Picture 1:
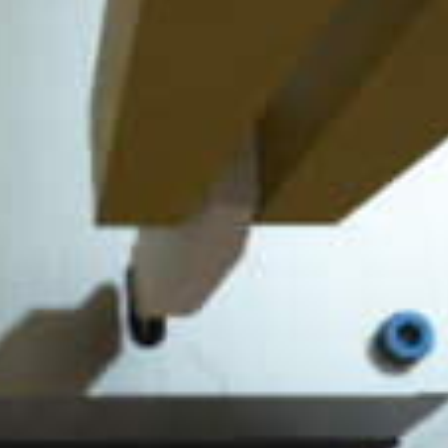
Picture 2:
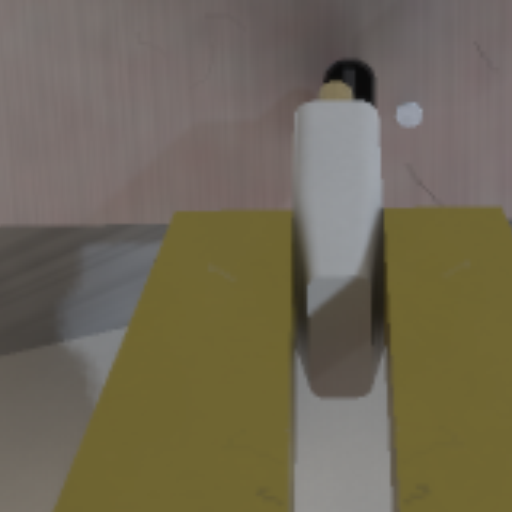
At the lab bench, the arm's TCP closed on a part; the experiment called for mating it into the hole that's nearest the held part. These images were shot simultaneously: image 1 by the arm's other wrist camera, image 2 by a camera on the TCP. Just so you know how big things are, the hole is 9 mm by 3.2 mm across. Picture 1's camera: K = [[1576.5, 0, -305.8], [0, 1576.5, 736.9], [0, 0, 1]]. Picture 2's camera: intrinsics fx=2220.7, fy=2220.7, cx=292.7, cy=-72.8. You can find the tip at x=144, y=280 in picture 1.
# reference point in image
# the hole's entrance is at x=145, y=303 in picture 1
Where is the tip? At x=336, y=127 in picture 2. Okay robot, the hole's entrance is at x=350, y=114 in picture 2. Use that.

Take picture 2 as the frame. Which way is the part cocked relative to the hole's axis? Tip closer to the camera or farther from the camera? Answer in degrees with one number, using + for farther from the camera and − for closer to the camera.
0
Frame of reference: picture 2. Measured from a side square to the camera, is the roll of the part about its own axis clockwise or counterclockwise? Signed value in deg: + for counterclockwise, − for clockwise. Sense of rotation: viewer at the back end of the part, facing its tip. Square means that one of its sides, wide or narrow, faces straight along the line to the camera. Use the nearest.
0
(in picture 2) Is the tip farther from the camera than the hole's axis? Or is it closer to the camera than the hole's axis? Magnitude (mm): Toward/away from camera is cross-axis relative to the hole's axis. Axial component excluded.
1 mm closer
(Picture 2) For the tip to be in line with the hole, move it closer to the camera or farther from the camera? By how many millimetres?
1 mm farther
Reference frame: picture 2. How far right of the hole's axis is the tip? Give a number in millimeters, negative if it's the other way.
-1
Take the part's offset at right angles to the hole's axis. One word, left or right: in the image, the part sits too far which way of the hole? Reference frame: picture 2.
left
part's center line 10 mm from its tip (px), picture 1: x=176, y=233
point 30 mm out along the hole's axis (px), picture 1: x=253, y=150
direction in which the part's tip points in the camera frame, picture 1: [-0.01, 0.15, 0.99]
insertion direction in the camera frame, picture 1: [-0.01, 0.15, 0.99]
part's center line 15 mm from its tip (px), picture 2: x=338, y=247
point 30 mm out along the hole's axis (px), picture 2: x=356, y=368
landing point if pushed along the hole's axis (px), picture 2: x=335, y=103
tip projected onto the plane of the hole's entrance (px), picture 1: x=134, y=294
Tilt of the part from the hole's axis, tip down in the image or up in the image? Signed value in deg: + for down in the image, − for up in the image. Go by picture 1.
0
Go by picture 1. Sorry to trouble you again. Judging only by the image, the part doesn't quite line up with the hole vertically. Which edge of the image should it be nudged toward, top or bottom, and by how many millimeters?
Bottom, 1 mm
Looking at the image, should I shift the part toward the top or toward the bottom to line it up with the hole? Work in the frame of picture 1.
Shift it toward the bottom of the image.
